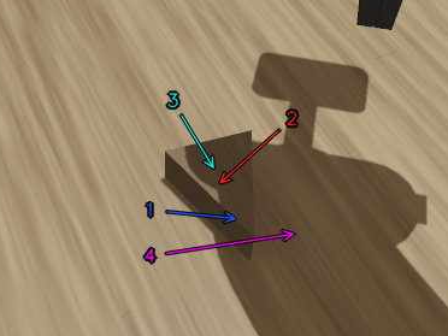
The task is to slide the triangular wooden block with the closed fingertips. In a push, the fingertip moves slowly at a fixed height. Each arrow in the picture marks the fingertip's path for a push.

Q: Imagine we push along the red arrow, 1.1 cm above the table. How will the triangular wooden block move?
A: It slides, and turns counterclockwise by about 20° (seen from above).
